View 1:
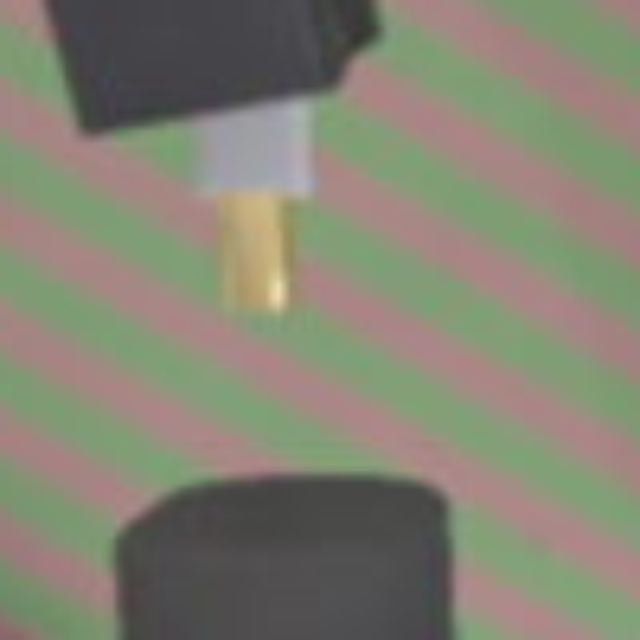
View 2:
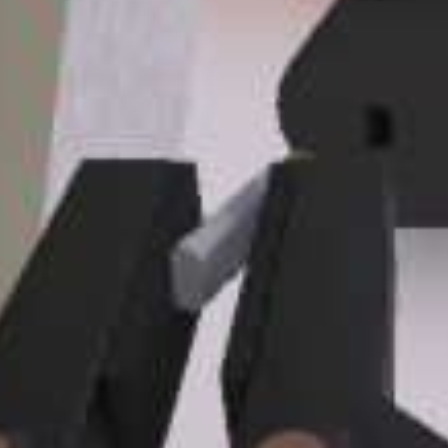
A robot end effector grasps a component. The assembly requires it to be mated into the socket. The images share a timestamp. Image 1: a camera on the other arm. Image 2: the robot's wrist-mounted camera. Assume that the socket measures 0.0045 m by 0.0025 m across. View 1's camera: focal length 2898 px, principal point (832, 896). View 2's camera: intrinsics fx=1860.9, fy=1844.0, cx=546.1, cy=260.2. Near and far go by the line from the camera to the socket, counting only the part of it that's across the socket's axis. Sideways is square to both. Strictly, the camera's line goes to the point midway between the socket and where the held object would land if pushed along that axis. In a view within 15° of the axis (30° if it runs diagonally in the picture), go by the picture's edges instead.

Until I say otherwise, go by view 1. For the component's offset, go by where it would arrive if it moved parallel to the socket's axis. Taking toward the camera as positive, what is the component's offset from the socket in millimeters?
-5.0 mm
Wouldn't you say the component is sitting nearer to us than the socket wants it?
No
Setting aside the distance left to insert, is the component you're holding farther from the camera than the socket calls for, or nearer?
Farther
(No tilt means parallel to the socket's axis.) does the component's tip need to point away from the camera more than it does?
yes
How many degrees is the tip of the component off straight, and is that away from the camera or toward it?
9°, toward the camera
